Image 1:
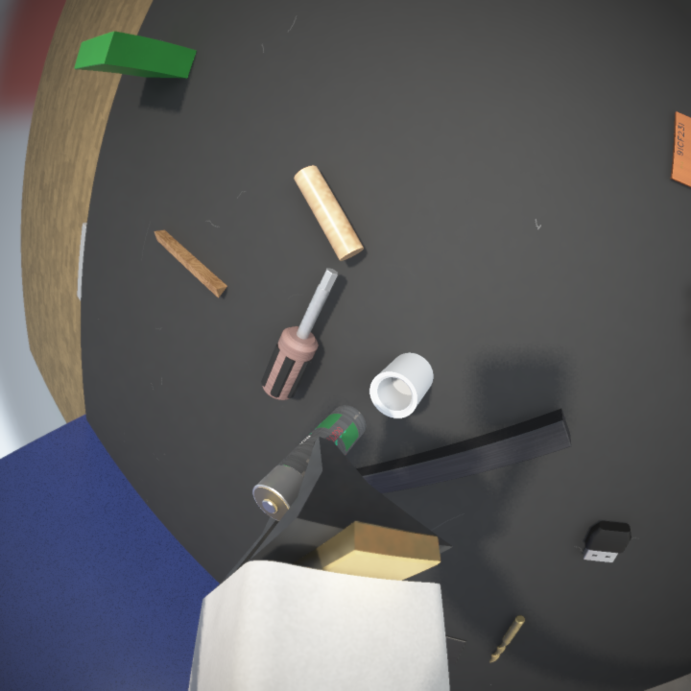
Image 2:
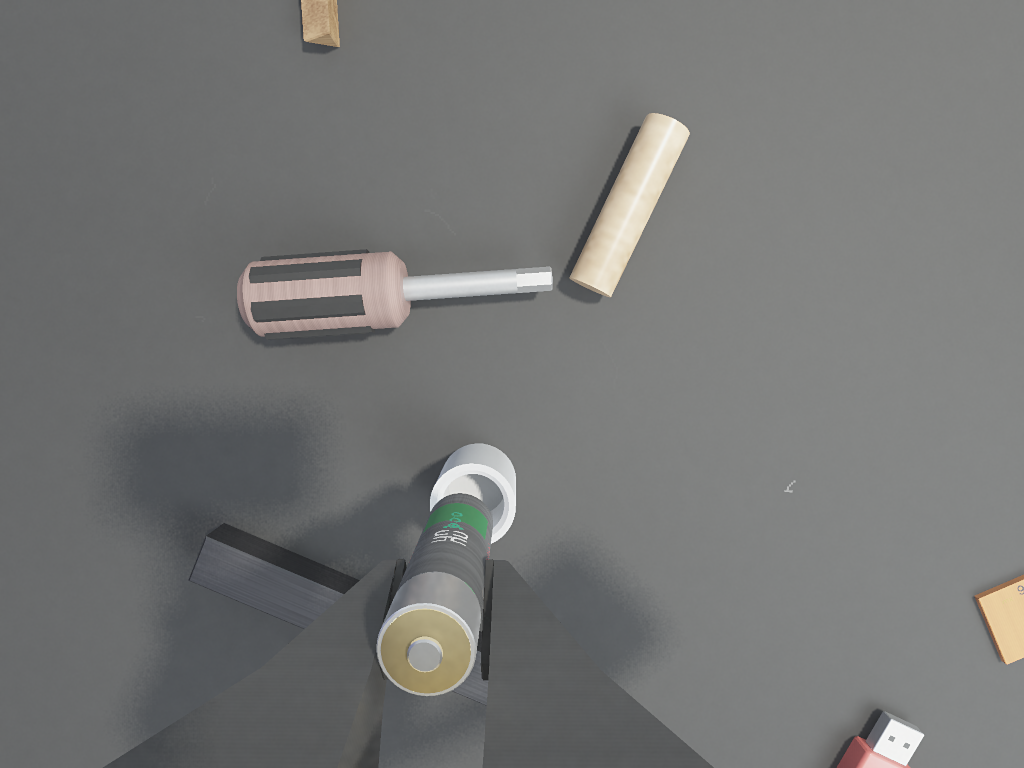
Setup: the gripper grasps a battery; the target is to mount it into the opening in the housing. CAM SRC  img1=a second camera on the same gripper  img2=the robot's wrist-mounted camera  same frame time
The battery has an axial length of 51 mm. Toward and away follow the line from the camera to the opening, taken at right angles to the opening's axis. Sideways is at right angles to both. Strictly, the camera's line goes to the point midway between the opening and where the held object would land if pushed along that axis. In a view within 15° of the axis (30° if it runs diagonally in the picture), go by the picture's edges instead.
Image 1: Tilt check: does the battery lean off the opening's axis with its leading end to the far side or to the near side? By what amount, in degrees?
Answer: near side, 1°

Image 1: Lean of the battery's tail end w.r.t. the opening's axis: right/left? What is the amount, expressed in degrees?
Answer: right, 2°

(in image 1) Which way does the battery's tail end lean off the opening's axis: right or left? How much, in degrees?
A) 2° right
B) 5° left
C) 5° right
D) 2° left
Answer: A

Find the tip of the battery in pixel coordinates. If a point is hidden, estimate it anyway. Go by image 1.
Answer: (349, 420)

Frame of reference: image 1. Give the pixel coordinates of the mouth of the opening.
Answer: (393, 395)

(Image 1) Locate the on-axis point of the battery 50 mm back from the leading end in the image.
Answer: (271, 504)

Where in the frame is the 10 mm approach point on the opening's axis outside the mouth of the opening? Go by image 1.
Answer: (384, 405)

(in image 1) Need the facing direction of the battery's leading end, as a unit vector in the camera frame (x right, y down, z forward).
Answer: [0.46, -0.36, 0.81]

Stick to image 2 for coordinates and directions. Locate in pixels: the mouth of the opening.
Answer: (472, 505)

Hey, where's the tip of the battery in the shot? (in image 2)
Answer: (460, 523)

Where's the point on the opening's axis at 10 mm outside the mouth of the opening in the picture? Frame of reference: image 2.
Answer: (469, 517)

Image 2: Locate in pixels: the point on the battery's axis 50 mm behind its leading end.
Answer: (425, 651)

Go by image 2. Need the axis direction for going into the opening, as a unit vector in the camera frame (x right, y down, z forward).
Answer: [0.02, -0.11, 0.99]

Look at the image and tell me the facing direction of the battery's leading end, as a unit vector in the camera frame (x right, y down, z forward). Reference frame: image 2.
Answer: [0.03, -0.14, 0.99]

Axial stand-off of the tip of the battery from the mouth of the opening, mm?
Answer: 32 mm

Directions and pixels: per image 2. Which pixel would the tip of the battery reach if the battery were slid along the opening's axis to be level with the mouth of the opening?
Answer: (471, 484)

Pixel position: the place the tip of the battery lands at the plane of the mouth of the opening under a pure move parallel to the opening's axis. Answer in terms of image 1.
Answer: (382, 387)

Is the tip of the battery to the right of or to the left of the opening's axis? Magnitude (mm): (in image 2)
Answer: left, 2 mm

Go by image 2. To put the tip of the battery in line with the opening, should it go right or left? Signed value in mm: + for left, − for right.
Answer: -2
